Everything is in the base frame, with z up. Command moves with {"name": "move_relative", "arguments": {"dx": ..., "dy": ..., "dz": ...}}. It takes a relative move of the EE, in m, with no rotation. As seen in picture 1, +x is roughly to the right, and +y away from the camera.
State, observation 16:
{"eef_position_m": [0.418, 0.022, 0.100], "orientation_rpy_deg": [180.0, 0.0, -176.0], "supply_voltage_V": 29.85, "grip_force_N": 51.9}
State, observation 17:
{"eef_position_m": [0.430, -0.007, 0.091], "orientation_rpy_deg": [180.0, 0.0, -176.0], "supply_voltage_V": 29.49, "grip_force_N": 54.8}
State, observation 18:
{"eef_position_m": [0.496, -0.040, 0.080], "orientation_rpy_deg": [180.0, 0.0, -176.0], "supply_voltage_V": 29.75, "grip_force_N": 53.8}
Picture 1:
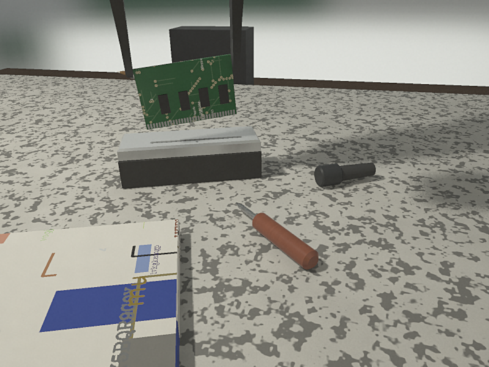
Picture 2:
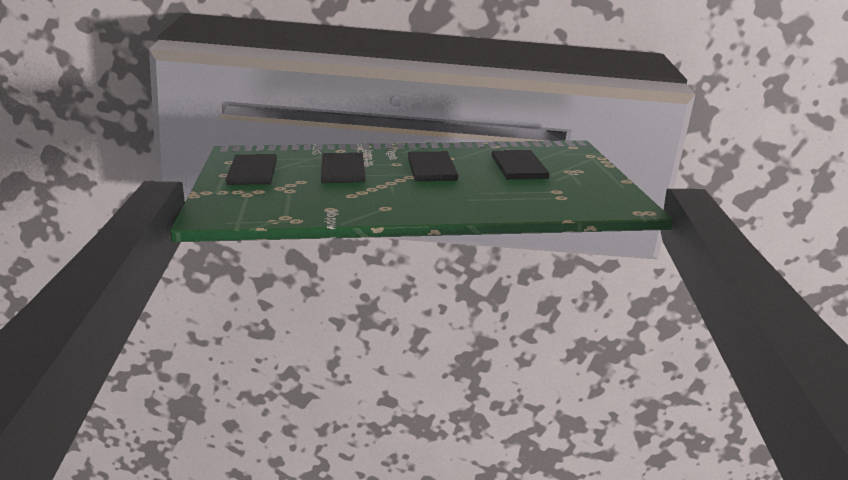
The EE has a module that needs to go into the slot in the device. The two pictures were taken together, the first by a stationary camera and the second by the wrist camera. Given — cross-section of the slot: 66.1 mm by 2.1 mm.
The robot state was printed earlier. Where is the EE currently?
[0.496, -0.040, 0.080]
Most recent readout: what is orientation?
[180.0, 0.0, -176.0]
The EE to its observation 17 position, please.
{"name": "move_relative", "arguments": {"dx": -0.066, "dy": 0.033, "dz": 0.011}}
